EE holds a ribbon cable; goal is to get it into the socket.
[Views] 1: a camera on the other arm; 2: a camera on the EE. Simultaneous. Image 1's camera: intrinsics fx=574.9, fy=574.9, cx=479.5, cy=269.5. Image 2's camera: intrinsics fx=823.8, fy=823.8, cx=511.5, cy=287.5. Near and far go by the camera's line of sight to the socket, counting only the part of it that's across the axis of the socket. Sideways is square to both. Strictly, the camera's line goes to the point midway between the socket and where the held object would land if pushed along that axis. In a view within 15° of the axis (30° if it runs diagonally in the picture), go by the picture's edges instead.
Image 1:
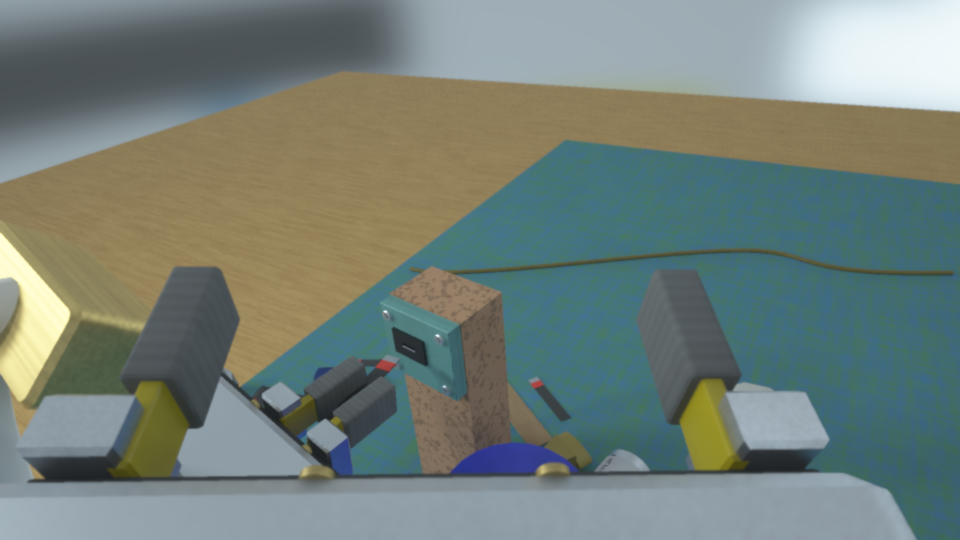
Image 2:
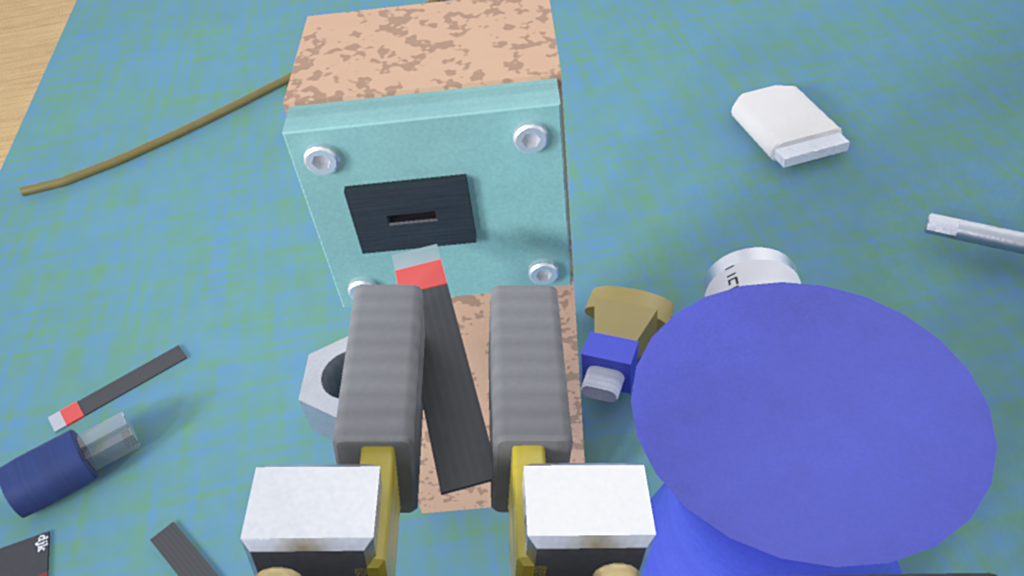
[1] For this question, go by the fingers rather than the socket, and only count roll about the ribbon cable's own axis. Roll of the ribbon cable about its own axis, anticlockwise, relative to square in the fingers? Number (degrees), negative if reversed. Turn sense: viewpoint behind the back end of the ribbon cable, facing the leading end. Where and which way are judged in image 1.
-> 9

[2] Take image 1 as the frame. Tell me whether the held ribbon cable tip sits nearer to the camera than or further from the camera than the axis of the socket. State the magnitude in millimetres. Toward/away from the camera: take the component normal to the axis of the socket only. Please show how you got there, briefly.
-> Image 1: leading end at (393, 357), socket at (408, 347)
Image 2: leading end at (414, 251), socket at (412, 218)
Let g be the gap along the axis, d the offset away from image 1's camera, and s the offset downward in image 1
s ≈ -0.3 mm
In image 1 it looks 8.7 mm out along the axis: 0.87 g + 0.5 d = 8.7
In image 2 it looks 0.8 mm across the axis (right is positive): -0.53 d + 0.85 s = 0.8
Solving: g = 11.1 mm, d = -2.0 mm
Answer: Nearer, 2.0 mm

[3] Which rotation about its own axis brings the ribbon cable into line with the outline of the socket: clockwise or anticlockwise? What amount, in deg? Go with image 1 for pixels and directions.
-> Clockwise, 1°

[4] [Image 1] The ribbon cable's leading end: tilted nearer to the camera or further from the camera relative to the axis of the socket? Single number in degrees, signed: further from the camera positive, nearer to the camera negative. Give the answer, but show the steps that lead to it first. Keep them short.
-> Leading end at (393, 357)
20 mm back along its center line: (369, 382)
If it were straight, that would be at (363, 380)
The difference has a component of 2.5 px nearer to the camera
At about 0.92 px/mm, that's 2.5 / 0.92 = 2.7 mm
Its back end leans asin(2.7 / 20) = 8° that way, so its leading end points further from the camera
Answer: 8

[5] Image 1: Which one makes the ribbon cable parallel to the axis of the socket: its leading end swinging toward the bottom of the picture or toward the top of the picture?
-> Down

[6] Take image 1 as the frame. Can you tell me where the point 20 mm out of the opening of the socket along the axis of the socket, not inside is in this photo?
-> (379, 368)

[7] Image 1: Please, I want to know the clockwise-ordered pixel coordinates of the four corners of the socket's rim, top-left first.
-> (402, 343), (414, 349), (414, 351), (402, 345)

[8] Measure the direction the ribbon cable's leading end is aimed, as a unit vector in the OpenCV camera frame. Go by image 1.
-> [0.46, -0.49, 0.74]

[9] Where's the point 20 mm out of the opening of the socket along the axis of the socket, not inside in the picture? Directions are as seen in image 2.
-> (407, 295)

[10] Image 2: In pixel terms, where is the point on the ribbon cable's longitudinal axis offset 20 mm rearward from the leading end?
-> (434, 334)

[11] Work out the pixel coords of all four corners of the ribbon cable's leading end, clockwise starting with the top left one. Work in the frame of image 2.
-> (391, 255), (436, 244), (437, 248), (393, 259)

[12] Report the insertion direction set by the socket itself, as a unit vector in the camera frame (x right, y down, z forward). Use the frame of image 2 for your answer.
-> [-0.04, -0.71, 0.71]

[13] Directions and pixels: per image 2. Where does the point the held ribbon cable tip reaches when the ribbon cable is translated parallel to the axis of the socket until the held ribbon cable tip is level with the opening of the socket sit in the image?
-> (417, 210)

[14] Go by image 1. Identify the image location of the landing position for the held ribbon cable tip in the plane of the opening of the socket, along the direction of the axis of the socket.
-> (409, 345)

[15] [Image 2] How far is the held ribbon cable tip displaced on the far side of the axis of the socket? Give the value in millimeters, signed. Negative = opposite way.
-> -1.9

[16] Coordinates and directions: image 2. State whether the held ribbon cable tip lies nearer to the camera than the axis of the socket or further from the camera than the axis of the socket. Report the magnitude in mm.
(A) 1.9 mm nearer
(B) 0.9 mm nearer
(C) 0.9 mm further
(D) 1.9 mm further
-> A

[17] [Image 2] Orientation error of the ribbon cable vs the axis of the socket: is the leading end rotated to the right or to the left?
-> Left

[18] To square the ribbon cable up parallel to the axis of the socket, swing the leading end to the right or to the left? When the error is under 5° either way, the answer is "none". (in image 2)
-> Right
